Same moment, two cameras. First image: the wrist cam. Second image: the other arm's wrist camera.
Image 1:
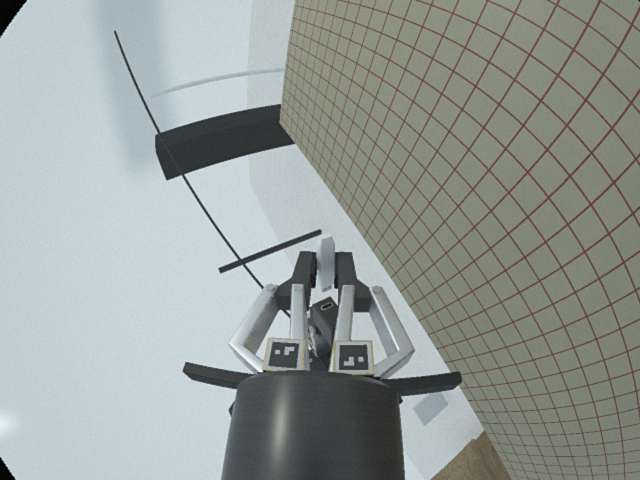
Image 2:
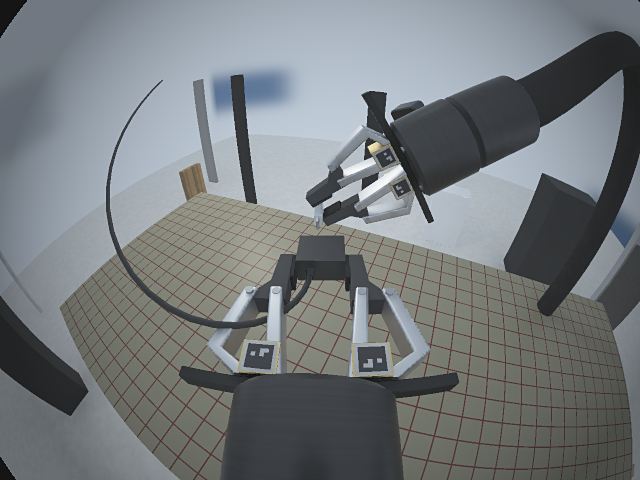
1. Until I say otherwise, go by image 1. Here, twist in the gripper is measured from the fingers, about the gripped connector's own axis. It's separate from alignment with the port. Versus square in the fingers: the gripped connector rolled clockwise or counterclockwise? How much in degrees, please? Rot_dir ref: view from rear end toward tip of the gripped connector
Counterclockwise, 31°
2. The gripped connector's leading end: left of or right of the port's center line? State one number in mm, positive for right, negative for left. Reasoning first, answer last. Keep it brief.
Tip at [326, 289], port at [326, 306]
Gap along the axis ≈ 22.2 mm
Pushed straight in, it lands at [327, 308]
Its miss has a component of 0.2 px right
Scale that way ≈ 1.27 px/mm
Offset = 0.2 / 1.27 = 0.2 mm
Final answer: 0.2
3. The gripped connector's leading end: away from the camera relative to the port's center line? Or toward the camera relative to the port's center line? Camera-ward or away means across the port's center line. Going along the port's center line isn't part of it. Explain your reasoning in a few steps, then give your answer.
Image 1: tip at [326, 289], port at [326, 306]
Image 2: tip at [317, 225], port at [313, 244]
Let g be the gap along the axis, d the offset away from image 1's camera, and s the offset to the right in image 1
s ≈ 0.2 mm
In image 1 it looks 11.7 mm out along the axis: 0.6 g + 0.8 d = 11.7
In image 2 it looks 14.6 mm out along the axis: 0.62 g - 0.47 d - 0.63 s = 14.6
Solving: g = 22.2 mm, d = -2.0 mm
Final answer: Toward
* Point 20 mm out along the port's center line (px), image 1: [326, 289]
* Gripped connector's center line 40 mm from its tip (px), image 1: [325, 246]
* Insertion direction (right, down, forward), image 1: [0.00, 0.77, 0.63]
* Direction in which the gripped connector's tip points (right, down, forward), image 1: [0.00, 0.77, 0.63]
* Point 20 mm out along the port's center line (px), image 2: [315, 228]
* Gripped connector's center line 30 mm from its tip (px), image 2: [319, 206]
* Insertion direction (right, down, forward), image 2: [0.00, 0.62, -0.78]
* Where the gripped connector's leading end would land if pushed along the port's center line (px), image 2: [315, 243]
